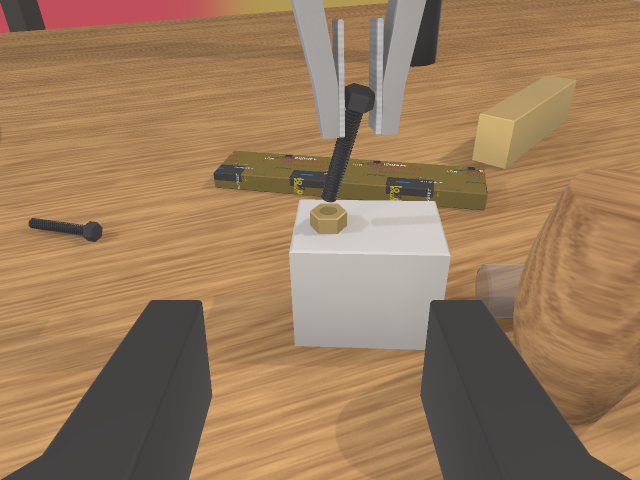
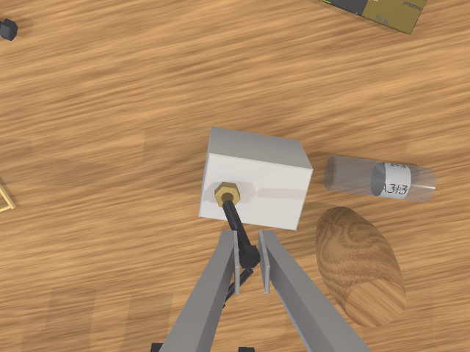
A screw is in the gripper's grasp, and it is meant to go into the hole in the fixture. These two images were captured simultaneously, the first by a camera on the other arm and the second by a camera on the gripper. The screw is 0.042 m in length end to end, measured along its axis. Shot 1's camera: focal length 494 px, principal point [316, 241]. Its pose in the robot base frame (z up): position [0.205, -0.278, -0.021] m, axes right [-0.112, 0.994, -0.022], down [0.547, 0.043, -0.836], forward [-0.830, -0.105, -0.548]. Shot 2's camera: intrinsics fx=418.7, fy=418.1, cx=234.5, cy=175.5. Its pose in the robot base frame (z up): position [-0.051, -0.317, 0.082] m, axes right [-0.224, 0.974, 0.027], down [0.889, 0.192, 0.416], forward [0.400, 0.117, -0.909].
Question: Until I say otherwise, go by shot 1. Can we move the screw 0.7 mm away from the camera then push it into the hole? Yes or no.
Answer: No. Tilt the screw's back end 14° left and 7° away from the camera, pivoting on its tip. Then make that move, and slide it straight in.
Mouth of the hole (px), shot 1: [328, 210]
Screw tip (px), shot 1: [328, 197]
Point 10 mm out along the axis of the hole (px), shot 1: [328, 186]
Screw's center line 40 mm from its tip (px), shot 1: [359, 94]
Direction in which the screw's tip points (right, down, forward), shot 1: [-0.22, 0.74, 0.63]
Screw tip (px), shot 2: [227, 204]
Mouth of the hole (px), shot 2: [227, 198]
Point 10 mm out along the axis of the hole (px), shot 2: [227, 207]
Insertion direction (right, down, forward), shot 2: [-0.03, -0.42, 0.91]
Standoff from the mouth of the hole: 5.7 mm
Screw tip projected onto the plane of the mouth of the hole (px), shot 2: [227, 199]
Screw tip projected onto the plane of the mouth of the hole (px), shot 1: [328, 211]
